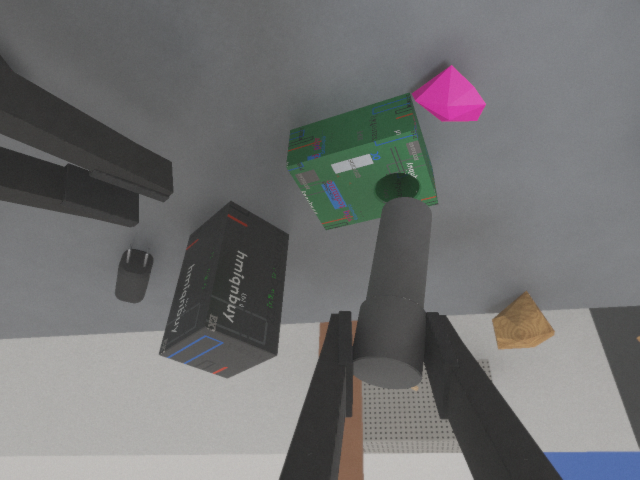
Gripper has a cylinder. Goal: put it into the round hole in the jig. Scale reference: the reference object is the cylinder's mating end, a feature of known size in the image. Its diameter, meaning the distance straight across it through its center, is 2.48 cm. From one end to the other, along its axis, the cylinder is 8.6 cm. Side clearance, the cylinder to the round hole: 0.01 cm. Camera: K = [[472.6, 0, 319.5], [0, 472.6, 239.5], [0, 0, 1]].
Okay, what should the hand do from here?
Tilt the cylinder's rear end 10.0° right, pivoting on its tip. Move the cylinder 4.0 mm left and 17.1 mm farther from the camera. Then slide it straight in.
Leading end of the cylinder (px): (407, 211)
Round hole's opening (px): (397, 189)
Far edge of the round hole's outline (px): (398, 204)
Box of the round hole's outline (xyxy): [375, 174, 419, 204]
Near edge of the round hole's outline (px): (395, 174)
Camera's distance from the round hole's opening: 27.4 cm
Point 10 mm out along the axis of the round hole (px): (398, 202)
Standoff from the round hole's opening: 32.0 mm
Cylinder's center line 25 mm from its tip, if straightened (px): (411, 251)
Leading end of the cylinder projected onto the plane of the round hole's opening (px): (402, 167)
